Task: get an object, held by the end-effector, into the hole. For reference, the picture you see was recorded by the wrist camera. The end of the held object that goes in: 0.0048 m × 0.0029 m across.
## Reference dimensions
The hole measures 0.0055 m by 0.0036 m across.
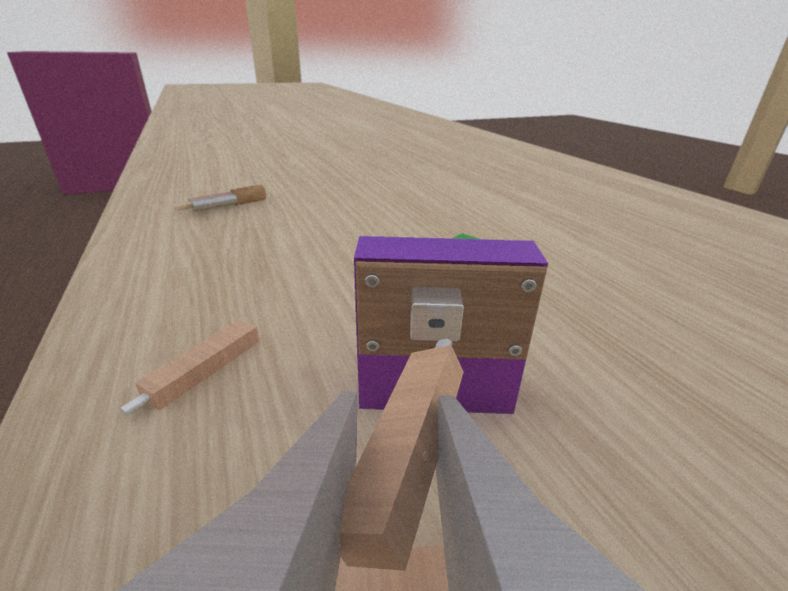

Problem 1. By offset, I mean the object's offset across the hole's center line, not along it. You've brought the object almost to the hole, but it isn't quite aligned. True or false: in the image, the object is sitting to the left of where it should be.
False
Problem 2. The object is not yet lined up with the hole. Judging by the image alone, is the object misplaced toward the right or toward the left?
Toward the right
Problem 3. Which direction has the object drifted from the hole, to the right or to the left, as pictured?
It has drifted to the right.
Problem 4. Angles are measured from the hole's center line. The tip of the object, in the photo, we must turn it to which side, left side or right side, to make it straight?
left
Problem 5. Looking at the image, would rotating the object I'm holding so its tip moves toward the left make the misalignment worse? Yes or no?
No
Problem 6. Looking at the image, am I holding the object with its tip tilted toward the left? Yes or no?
No
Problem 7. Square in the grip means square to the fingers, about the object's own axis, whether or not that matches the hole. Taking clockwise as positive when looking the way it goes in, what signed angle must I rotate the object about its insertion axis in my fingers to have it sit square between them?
26.8°
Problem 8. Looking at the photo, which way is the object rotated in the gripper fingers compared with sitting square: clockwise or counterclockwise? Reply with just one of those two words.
counterclockwise
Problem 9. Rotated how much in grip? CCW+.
+26.8°
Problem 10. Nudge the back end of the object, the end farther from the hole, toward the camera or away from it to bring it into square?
Away from it
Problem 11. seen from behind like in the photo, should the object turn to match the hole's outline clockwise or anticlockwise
clockwise
